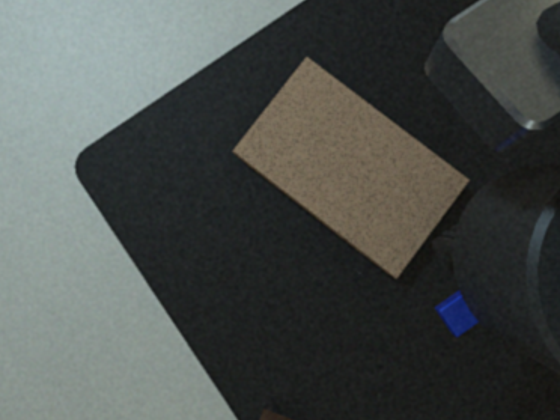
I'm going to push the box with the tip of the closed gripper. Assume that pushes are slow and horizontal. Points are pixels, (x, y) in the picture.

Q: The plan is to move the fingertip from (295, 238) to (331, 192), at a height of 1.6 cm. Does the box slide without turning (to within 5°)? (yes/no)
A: yes
